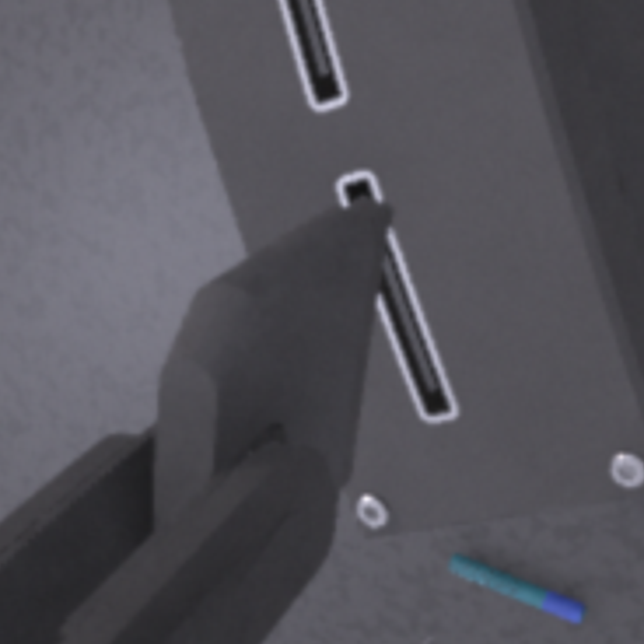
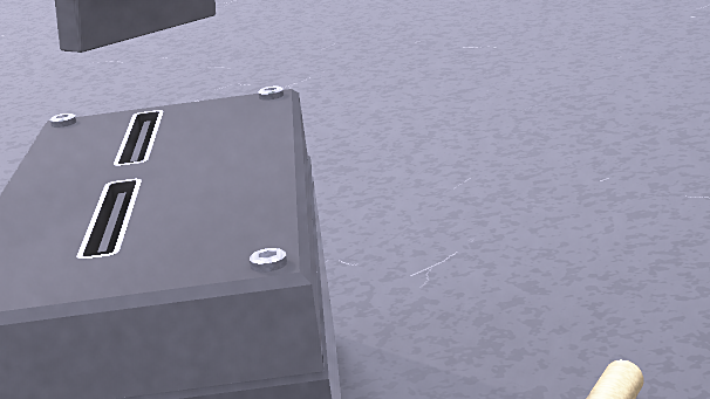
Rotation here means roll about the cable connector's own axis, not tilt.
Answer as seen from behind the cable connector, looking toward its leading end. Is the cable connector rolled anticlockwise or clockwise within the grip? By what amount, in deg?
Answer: clockwise, 19 deg
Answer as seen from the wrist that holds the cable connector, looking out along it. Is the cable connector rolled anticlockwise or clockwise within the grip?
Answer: clockwise
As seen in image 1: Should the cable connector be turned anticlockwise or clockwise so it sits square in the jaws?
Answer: anticlockwise
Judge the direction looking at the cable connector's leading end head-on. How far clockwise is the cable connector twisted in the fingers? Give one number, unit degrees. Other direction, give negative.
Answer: -19
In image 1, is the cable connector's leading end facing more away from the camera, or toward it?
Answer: away
